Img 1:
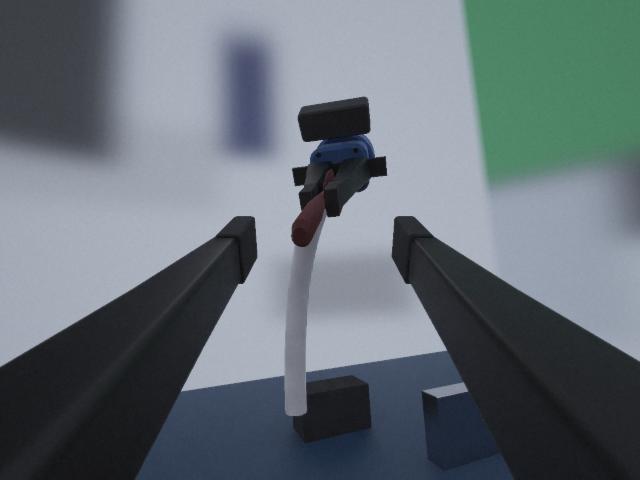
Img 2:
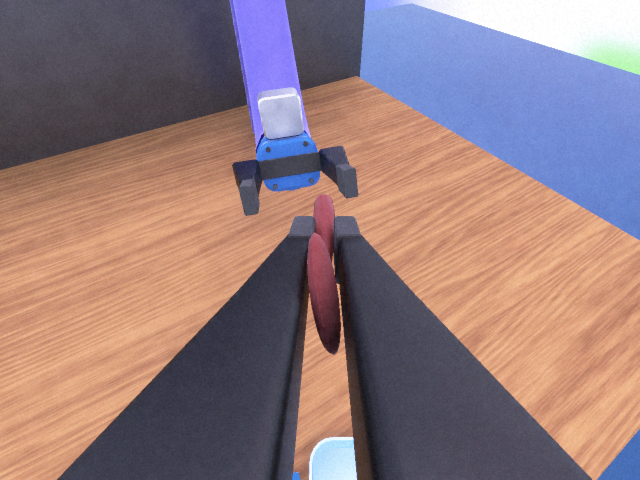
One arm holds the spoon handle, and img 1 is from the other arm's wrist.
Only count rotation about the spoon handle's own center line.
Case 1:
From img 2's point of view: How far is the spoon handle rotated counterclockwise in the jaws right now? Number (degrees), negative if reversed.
+13.2
